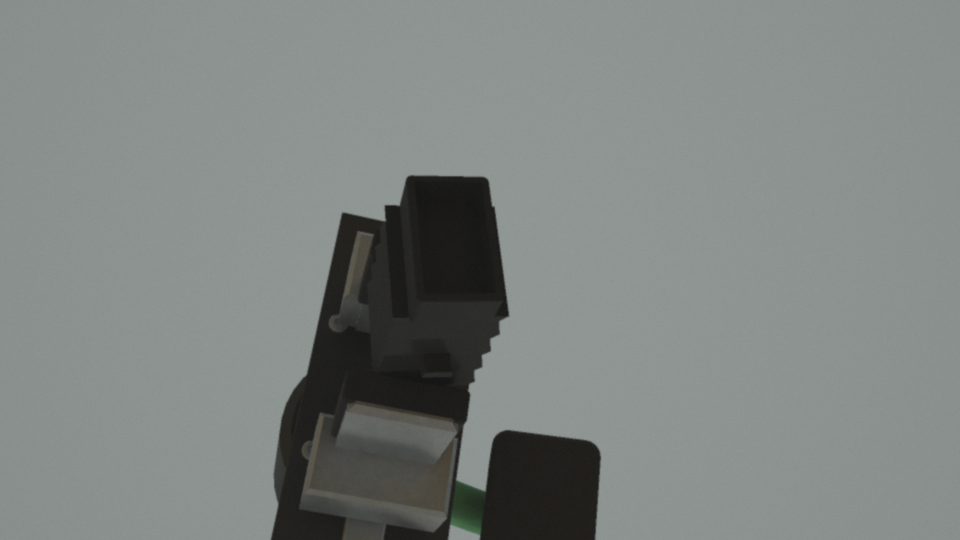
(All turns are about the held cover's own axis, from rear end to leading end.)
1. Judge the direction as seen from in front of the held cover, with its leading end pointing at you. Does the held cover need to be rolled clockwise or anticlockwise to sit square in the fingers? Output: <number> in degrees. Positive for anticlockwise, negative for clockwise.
-13
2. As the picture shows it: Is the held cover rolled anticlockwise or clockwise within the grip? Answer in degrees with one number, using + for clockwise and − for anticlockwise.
-13
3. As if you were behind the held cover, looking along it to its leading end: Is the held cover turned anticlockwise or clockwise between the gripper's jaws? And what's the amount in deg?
Clockwise, 13°
